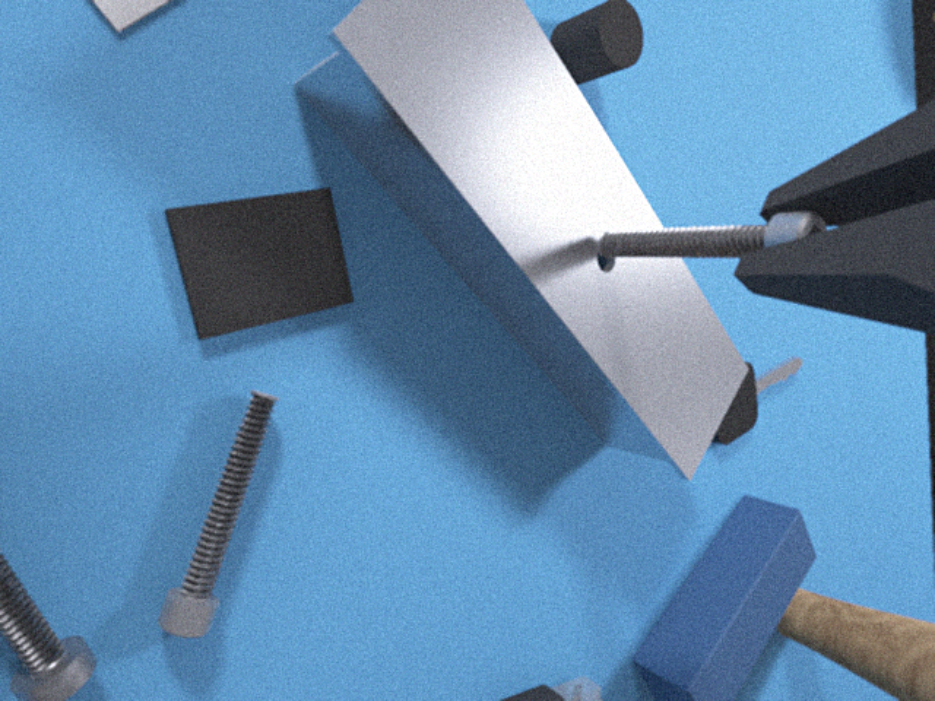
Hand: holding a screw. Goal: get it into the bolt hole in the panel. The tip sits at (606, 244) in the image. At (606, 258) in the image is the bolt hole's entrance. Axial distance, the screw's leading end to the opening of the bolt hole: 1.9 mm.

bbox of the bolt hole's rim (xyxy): [596, 244, 616, 272]
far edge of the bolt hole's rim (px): (616, 257)
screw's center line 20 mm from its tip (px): (683, 243)
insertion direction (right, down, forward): [-0.59, -0.08, 0.80]
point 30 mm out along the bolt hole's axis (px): (729, 252)
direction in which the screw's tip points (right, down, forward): [-0.57, -0.12, 0.81]
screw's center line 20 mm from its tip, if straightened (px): (685, 238)
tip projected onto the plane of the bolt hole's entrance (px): (599, 244)
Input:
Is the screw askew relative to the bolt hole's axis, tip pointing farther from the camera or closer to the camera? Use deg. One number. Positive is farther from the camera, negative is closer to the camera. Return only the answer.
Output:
2
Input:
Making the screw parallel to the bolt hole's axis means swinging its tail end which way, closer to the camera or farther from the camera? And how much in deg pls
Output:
2° farther
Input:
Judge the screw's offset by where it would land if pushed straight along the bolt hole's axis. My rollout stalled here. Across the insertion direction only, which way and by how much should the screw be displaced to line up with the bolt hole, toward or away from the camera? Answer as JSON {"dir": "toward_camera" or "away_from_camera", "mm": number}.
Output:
{"dir": "away_from_camera", "mm": 2}
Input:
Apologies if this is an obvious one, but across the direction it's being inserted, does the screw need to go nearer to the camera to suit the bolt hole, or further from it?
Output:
further
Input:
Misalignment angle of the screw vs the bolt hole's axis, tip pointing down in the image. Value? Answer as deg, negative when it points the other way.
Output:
-2
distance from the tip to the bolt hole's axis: 4 mm
